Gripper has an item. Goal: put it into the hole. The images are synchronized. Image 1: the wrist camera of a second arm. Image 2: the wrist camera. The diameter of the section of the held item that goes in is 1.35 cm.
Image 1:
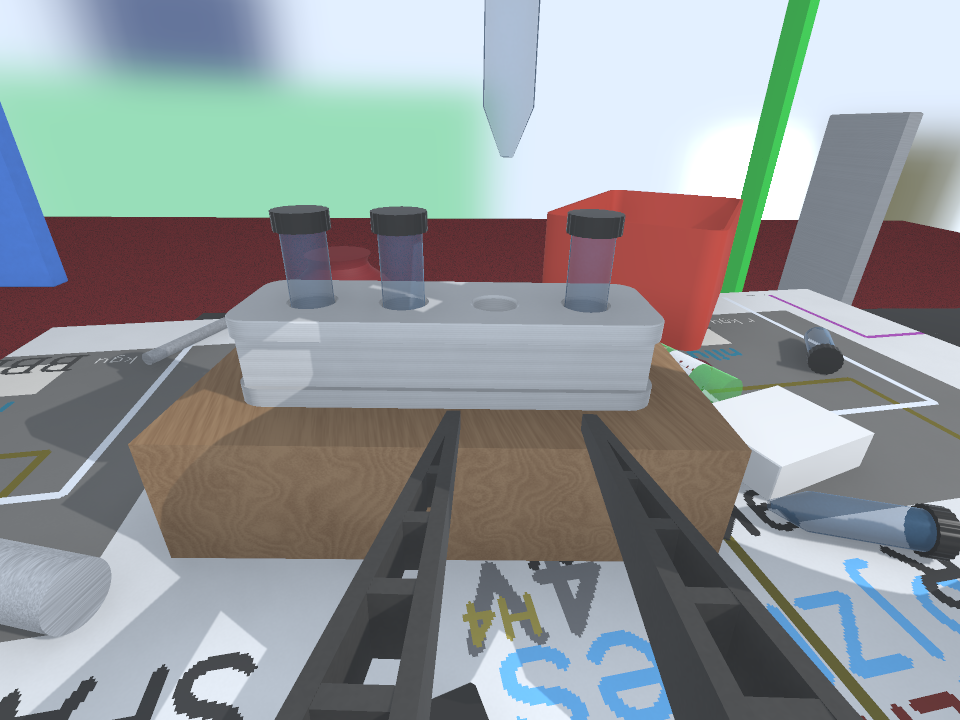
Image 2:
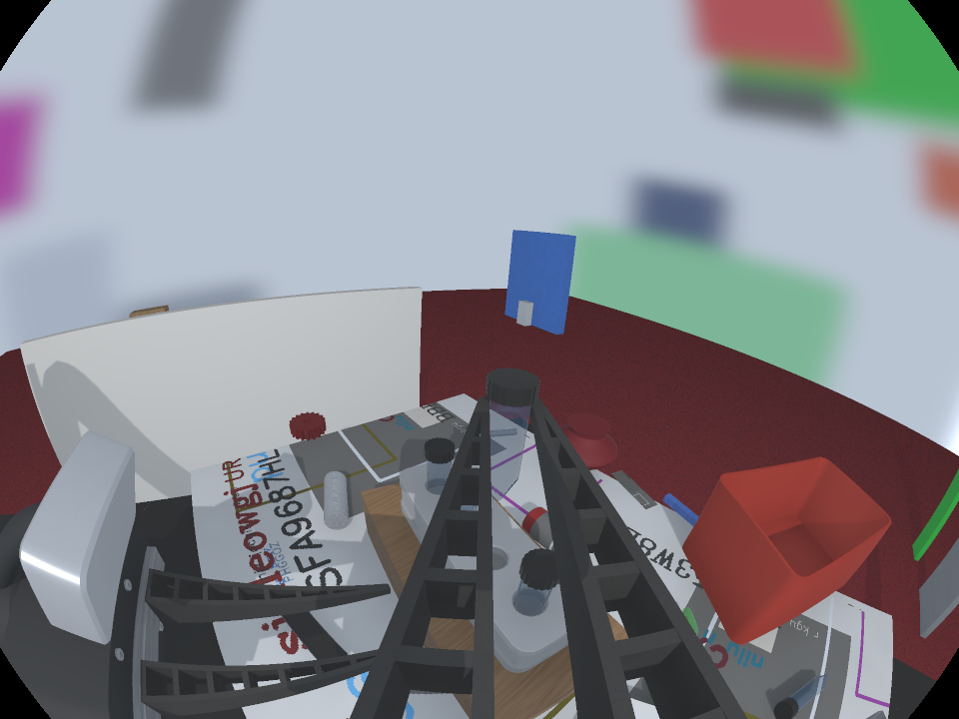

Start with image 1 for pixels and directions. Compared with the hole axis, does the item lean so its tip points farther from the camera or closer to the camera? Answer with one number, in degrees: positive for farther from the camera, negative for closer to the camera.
0

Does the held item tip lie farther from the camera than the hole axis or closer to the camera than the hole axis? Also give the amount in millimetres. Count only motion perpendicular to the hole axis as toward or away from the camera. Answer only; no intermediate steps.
closer, 4.8 mm
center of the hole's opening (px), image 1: (494, 302)
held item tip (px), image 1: (506, 157)
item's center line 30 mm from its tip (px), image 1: (511, 24)
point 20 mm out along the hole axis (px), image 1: (496, 240)
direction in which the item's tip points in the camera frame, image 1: [-0.01, 0.90, 0.44]
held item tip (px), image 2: (497, 498)
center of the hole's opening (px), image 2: (493, 557)
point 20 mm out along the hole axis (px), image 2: (498, 530)
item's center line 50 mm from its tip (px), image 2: (513, 380)
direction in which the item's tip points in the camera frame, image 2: [-0.08, 0.93, 0.35]
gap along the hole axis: 43.8 mm
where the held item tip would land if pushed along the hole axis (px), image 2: (486, 563)
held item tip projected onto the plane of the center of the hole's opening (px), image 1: (501, 308)

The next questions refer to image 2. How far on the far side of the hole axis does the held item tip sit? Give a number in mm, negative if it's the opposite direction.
-4.6

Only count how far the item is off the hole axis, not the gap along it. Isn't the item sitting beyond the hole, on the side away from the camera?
No
